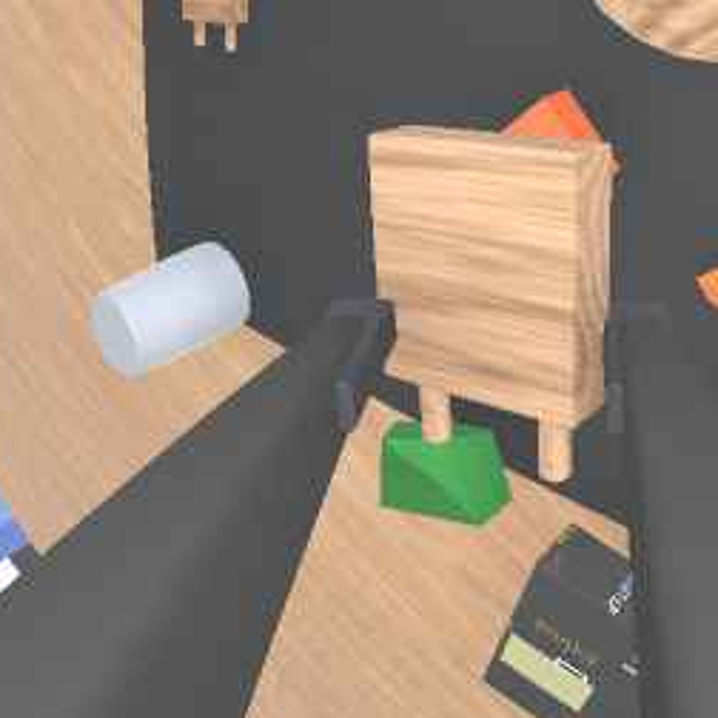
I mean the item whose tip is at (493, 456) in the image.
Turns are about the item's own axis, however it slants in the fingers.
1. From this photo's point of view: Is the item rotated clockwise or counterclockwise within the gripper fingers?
clockwise
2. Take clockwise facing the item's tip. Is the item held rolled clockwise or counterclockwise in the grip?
counterclockwise
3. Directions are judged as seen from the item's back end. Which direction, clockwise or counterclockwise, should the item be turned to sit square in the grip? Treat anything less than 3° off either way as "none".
counterclockwise
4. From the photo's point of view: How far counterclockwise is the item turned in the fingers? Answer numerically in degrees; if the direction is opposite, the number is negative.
-29
